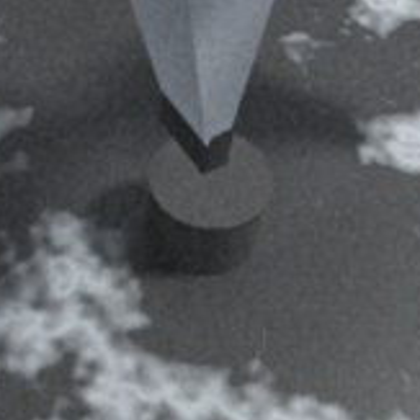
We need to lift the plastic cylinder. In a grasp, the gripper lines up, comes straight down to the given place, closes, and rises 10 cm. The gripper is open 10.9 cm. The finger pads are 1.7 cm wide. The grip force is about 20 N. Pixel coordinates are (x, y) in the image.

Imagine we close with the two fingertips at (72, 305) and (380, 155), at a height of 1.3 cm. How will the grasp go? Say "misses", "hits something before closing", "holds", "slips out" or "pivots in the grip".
holds
